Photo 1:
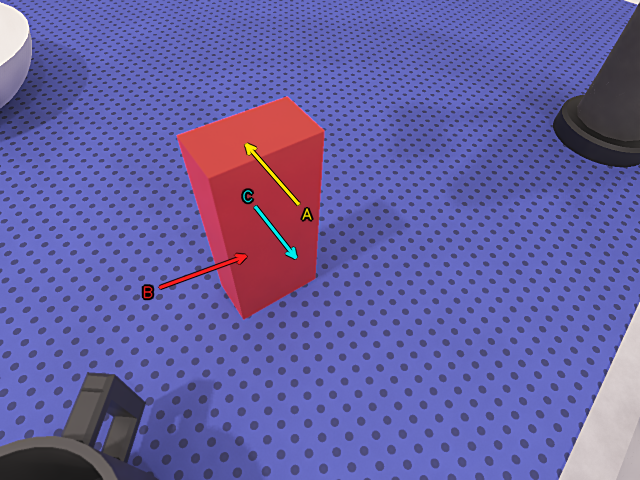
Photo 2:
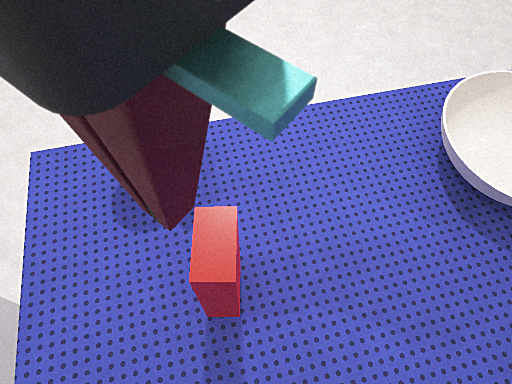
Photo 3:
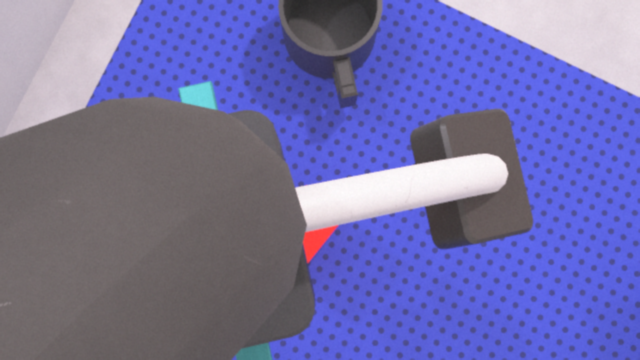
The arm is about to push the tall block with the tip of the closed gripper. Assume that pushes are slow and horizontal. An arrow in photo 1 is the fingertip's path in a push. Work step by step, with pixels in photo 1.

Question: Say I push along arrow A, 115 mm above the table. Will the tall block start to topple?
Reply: Center of mass: (262, 224)
Path: (298, 203) to (246, 145)
The push is 115 mm up, and the edge of the base is 16 mm past the center of mass.
Tipping takes table friction over about 0.1, and most tables have more.
Answer: Yes
